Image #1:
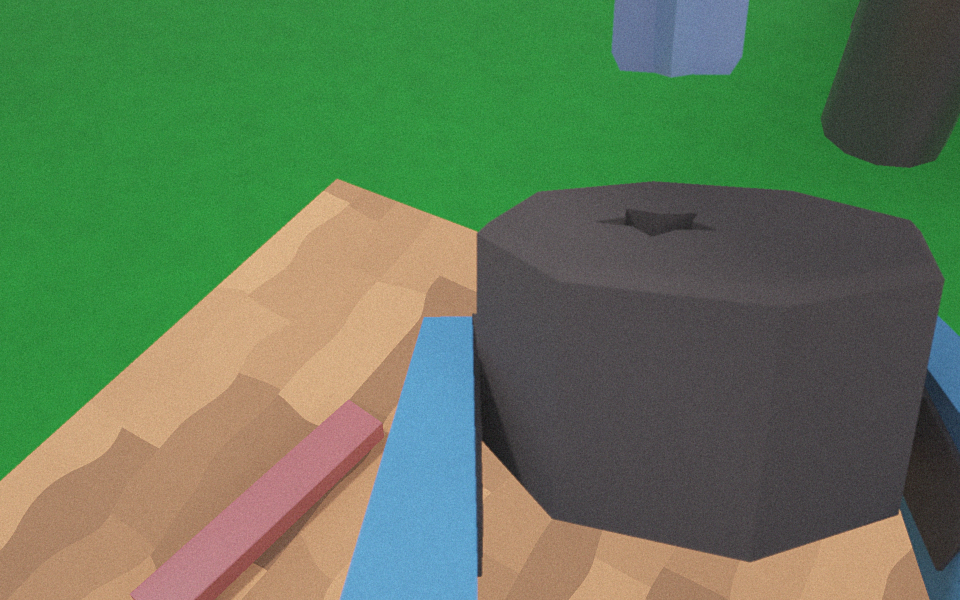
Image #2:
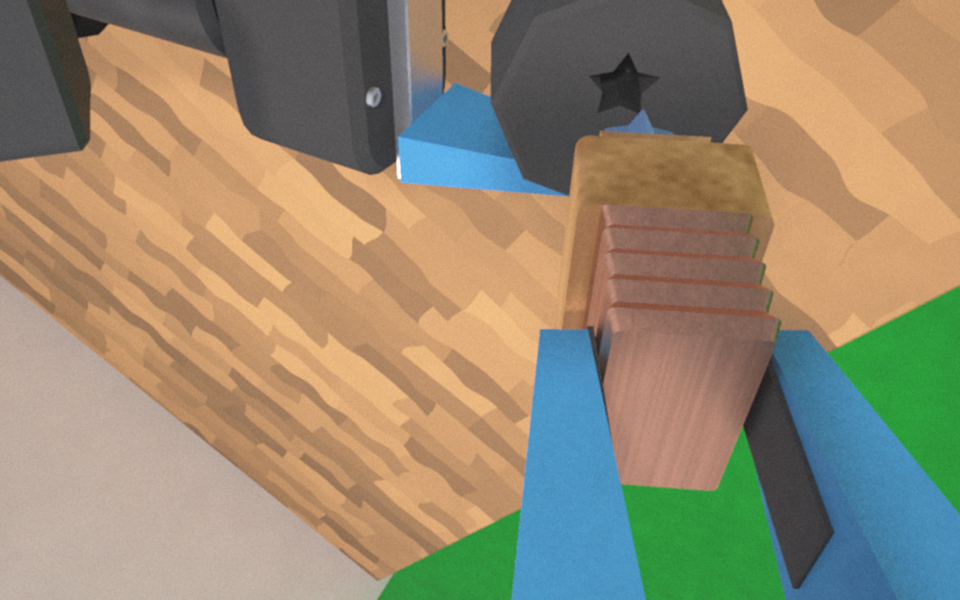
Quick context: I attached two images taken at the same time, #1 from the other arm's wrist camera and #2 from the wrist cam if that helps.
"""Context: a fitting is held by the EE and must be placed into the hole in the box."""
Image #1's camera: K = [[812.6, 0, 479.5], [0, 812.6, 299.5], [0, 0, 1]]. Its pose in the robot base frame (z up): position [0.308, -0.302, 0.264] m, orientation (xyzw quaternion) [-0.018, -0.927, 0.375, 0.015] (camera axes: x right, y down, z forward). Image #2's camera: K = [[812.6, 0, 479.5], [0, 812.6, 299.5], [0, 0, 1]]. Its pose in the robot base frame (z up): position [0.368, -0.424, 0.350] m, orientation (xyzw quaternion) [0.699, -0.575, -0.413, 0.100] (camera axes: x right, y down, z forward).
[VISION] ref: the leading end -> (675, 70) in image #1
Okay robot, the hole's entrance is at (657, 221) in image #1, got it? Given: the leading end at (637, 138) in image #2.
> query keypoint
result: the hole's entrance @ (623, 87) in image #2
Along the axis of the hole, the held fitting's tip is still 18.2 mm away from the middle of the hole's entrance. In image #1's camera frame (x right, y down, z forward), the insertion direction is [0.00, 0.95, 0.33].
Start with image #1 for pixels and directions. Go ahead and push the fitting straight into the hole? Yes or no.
No. Swing the fitting's rear end 3° away from the viewer, pivoting on its leading end. Shift the fitting 0.0008 m to the left and 0.0011 m toward the viewer. Then push it straight in.
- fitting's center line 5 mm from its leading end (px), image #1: (679, 26)
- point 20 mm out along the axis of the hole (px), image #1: (669, 54)
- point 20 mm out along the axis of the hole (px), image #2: (634, 139)
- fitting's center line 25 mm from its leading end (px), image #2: (646, 217)
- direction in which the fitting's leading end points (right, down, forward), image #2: [0.07, -0.70, 0.71]
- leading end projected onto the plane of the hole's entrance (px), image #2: (626, 91)
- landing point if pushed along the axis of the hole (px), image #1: (663, 220)
